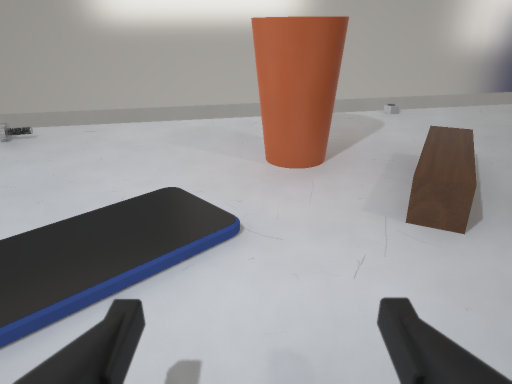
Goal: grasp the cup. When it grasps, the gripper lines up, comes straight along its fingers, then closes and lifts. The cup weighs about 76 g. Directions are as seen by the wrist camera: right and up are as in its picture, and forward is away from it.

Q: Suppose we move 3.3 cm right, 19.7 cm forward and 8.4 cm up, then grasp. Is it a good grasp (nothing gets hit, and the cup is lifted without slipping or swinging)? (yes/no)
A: no

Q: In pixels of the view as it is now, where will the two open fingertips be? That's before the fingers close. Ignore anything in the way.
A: (257, 130) and (340, 130)

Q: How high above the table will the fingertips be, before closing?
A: 3.1 cm

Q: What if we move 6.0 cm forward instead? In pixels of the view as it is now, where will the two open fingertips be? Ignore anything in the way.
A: (183, 269) and (334, 268)

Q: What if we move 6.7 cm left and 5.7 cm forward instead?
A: (28, 271) and (182, 270)

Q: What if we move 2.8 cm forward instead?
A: (167, 287) and (352, 286)

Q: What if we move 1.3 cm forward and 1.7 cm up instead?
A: (155, 247) and (365, 246)
